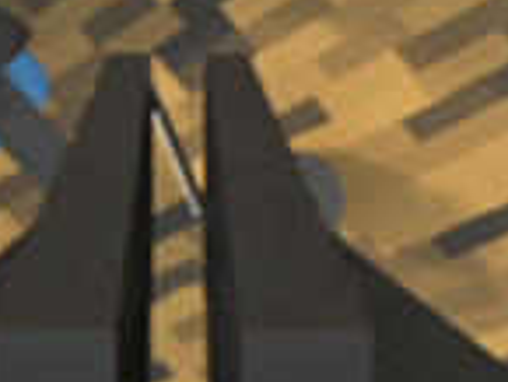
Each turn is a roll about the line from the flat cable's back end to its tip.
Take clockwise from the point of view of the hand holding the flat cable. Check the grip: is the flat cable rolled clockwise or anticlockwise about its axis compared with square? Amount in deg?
Anticlockwise, 23°
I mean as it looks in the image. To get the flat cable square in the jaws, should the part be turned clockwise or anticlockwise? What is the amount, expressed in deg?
Clockwise, 23°
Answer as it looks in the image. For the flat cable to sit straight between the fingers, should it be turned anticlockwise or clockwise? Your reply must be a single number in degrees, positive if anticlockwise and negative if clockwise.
-23
